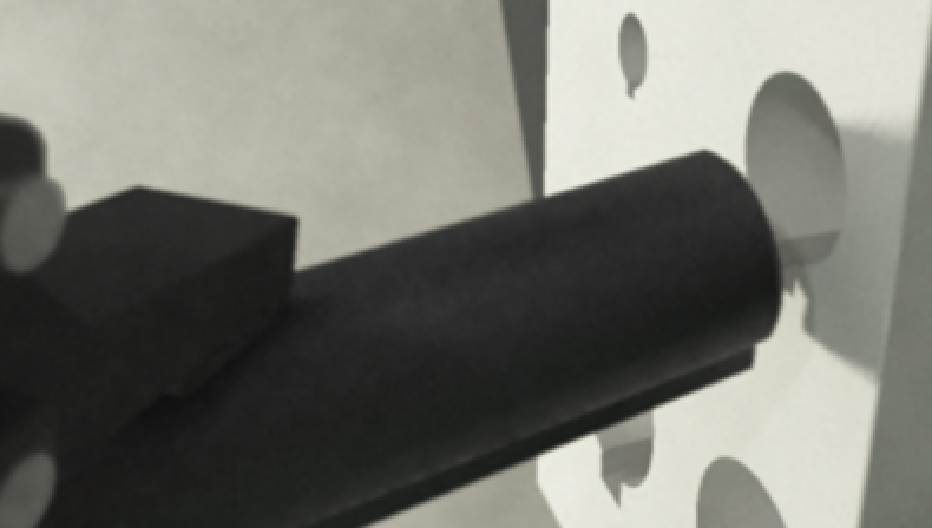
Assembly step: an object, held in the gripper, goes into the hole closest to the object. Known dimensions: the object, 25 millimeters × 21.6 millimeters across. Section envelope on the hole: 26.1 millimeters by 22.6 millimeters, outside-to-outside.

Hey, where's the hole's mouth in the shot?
[791, 169]
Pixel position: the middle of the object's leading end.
[739, 242]
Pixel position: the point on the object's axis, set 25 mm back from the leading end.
[510, 321]
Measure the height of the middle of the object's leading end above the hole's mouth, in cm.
0.90 cm
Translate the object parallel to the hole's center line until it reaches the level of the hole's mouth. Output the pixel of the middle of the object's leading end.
[810, 230]
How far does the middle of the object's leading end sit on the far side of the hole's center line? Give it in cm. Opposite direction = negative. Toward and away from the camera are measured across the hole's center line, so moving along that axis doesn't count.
-0.22
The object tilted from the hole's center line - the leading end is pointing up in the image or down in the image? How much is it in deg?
up, 9°
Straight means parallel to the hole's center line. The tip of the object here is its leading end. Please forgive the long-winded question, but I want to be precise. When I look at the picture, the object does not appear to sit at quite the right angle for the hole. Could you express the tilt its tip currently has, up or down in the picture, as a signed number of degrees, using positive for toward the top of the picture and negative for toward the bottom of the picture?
+9°
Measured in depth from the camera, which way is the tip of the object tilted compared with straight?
Toward the camera
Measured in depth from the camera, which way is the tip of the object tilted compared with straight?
Toward the camera
